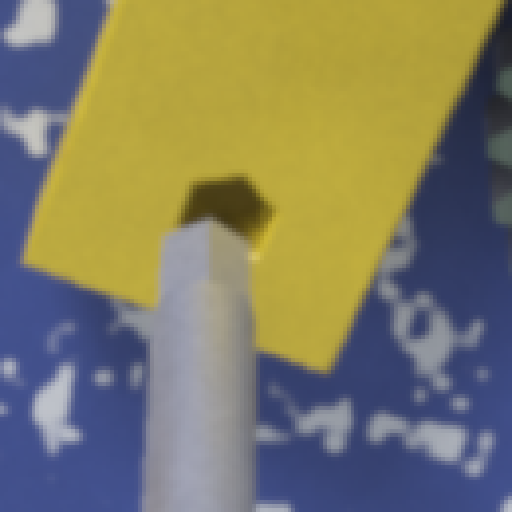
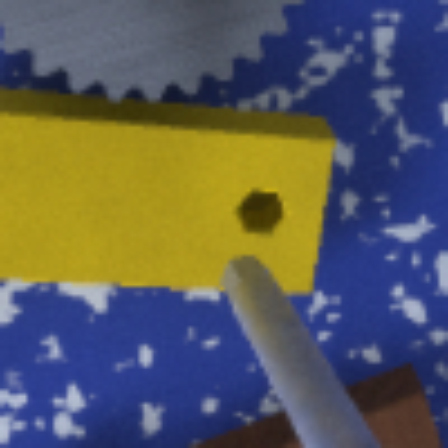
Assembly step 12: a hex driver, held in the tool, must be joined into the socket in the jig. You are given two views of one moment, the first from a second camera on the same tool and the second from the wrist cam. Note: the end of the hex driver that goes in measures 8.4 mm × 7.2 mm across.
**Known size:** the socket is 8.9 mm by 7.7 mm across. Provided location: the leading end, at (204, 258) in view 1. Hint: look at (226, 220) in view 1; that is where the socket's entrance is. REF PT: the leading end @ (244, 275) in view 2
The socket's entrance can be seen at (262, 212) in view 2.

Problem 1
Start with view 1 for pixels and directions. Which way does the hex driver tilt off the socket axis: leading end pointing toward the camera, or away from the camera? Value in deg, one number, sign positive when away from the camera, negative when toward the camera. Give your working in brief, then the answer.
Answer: If it were straight, the hex driver would be seen about 26° from end-on
It's seen about 32° from end-on
Its back end leans 32 - 26 = 6° away from the camera, so its leading end points toward the camera
=> -6
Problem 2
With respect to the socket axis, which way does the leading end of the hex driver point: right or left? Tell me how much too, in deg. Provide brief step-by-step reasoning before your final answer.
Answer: Leading end at (204, 258)
30 mm back along its center line: (200, 473)
If it were straight, that would be at (180, 440)
The difference has a component of 23.3 px right
At about 13.52 px/mm, that's 23.3 / 13.52 = 1.7 mm
Its back end leans asin(1.7 / 30) = 3° that way, so its leading end points left
=> Left, 3°
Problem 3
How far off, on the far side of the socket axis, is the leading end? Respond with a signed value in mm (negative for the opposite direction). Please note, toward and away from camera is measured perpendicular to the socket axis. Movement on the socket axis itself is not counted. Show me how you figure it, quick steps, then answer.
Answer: View 1: leading end at (204, 258), socket at (226, 220)
View 2: leading end at (244, 275), socket at (262, 212)
Let g be the gap along the axis, d the offset away from view 1's camera, and s the offset to the right in view 1
s ≈ -1.5 mm
In view 1 it looks 3.3 mm out along the axis: 0.43 g + 0.9 d + 0.01 s = 3.3
In view 2 it looks -6.3 mm across the axis (right is positive): 0.98 d + 0.18 s = -6.3
Solving: g = 20.6 mm, d = -6.2 mm
=> -6.2
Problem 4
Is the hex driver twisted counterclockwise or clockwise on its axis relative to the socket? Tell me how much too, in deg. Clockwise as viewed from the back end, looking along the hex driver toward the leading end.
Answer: Counterclockwise, 15°
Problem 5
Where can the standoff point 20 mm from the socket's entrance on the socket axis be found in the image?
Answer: (214, 322)
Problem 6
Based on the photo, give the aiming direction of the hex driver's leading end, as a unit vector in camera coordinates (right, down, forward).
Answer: [0.04, -0.65, 0.76]
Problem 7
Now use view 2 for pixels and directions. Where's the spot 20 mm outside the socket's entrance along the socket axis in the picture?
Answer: (278, 260)
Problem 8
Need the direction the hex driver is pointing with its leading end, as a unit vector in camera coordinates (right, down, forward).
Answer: [-0.34, -0.37, 0.87]
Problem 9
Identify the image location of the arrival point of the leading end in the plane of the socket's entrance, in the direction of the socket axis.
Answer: (229, 225)
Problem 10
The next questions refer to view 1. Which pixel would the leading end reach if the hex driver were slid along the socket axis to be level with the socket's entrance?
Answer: (218, 157)
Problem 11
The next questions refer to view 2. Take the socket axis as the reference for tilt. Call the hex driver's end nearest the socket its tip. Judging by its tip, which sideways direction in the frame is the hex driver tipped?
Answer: Left
